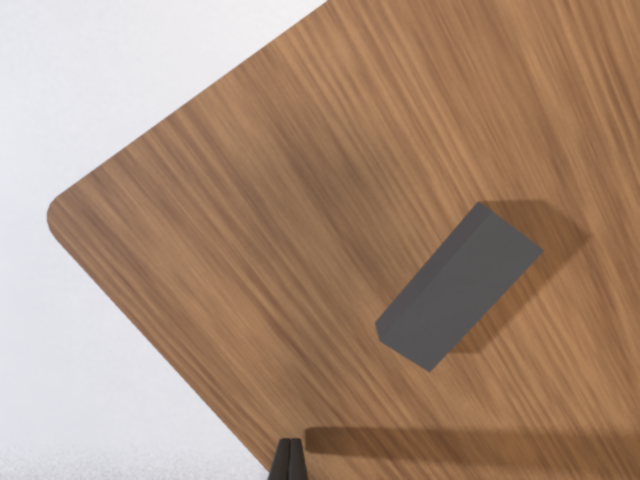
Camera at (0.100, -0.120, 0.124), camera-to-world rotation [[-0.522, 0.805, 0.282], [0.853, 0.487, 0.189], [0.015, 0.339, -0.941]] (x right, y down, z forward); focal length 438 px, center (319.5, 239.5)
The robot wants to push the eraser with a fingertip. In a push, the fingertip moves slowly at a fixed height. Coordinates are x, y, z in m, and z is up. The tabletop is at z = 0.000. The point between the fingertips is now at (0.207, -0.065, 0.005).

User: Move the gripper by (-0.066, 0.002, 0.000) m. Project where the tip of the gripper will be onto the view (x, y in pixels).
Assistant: (405, 307)

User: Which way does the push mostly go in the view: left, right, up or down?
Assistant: up

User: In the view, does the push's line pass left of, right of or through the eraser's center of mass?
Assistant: Left of it

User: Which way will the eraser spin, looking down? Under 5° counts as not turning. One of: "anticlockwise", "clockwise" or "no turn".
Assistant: clockwise
